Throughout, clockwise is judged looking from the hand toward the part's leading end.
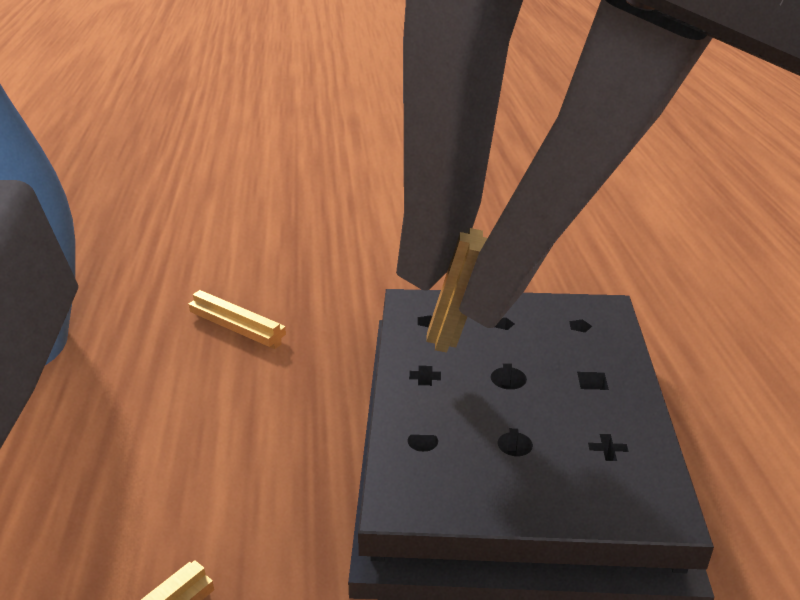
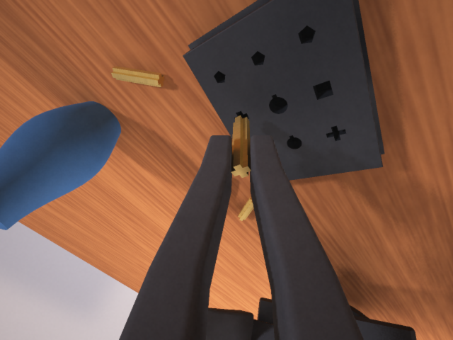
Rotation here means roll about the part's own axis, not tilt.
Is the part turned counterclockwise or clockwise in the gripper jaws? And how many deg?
28° counterclockwise
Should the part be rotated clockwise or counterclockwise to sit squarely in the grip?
Clockwise
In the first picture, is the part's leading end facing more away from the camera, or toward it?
Away
